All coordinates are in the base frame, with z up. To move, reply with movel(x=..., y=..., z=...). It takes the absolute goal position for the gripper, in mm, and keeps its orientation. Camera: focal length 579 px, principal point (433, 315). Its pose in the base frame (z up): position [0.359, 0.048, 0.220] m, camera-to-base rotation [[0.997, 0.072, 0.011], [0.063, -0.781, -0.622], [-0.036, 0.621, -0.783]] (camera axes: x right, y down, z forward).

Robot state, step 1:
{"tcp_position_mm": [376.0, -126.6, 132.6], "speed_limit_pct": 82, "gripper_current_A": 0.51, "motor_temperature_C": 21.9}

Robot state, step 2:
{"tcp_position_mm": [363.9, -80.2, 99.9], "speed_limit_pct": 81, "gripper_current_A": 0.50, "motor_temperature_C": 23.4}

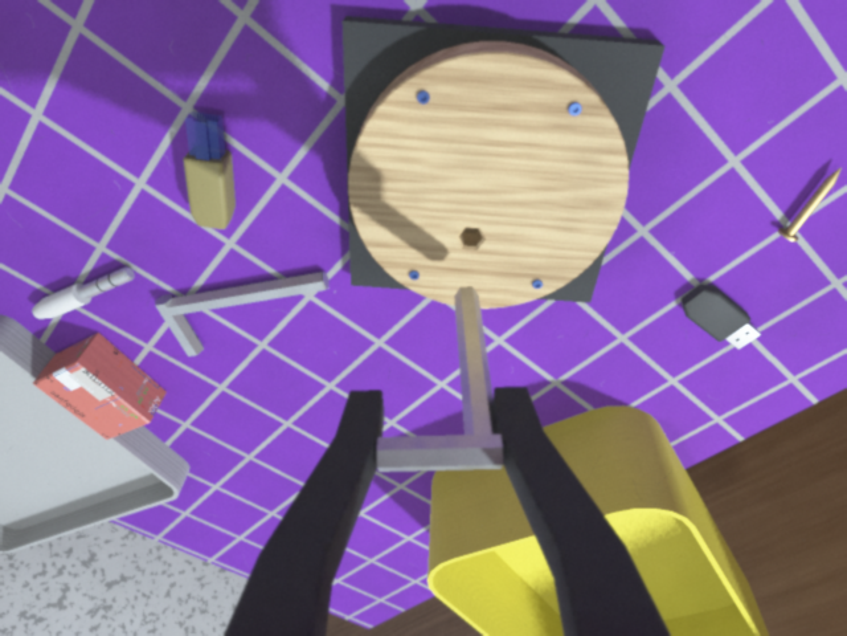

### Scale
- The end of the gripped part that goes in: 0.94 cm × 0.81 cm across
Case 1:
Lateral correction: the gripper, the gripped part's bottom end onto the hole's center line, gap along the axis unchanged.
movel(x=364.4, y=-65.9, z=99.9)
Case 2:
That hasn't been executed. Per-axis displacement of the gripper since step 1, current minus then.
[-12.1, 46.4, -32.7]
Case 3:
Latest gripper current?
0.50 A
